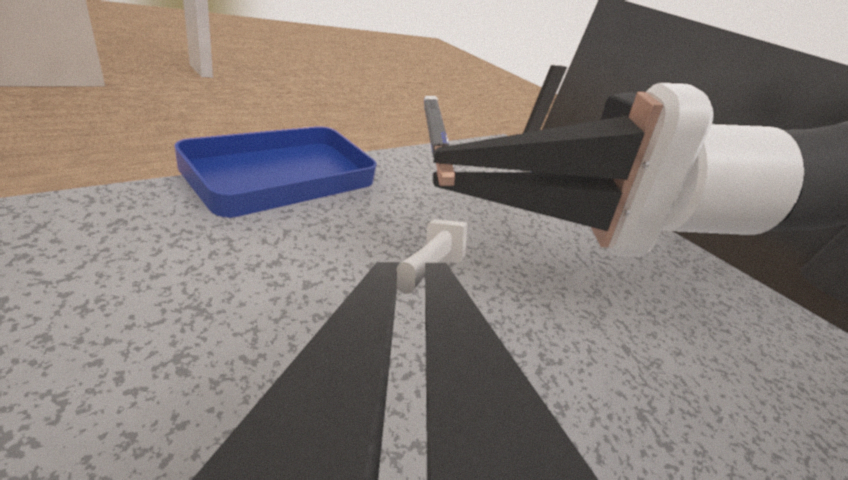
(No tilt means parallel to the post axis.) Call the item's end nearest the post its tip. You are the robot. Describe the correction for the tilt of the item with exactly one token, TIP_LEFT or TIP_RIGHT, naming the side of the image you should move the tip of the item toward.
TIP_LEFT
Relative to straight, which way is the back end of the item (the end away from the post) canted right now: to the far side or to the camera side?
Camera side
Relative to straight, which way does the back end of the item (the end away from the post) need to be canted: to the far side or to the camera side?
Far side
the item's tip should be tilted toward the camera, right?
yes
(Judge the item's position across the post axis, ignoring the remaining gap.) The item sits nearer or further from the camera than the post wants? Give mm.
Further, 3.0 mm.
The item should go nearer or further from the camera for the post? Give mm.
Nearer, 3.0 mm.
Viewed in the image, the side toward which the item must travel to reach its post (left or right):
Right
